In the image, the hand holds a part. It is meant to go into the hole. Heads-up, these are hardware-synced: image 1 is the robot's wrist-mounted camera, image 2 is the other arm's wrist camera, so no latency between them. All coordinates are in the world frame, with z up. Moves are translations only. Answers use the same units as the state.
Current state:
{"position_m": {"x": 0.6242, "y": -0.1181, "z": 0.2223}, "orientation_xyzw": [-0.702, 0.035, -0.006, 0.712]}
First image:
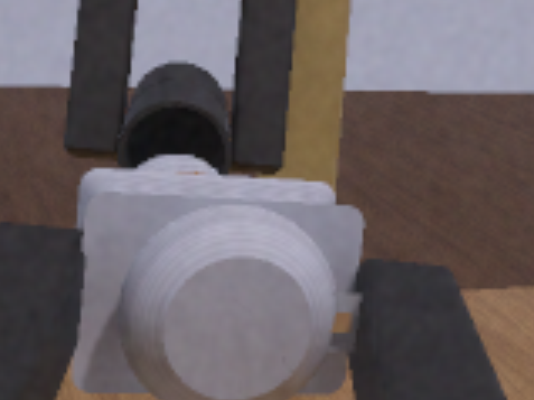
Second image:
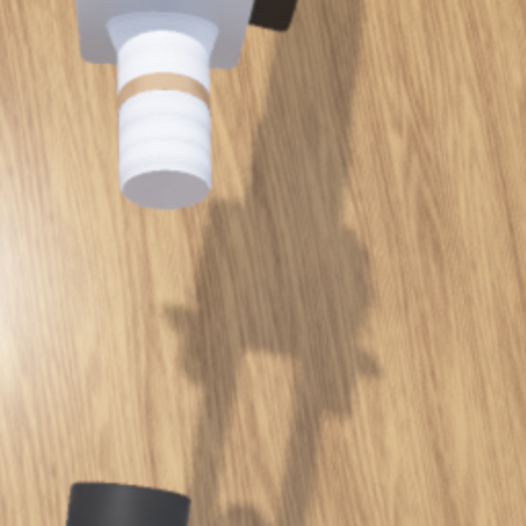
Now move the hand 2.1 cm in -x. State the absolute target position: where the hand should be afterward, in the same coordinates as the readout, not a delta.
{"x": 0.6032, "y": -0.1181, "z": 0.2223}
